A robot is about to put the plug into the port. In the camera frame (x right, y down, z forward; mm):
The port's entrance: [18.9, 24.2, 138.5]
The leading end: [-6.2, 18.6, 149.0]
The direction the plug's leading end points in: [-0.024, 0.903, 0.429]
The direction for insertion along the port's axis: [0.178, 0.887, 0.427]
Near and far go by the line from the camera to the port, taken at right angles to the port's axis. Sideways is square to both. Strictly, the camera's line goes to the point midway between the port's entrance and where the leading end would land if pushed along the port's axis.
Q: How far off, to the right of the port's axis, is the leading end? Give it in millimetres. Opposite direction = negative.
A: -24

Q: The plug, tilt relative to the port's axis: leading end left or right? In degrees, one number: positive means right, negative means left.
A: -12

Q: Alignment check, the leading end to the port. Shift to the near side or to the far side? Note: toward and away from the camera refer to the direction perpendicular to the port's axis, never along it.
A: Near side
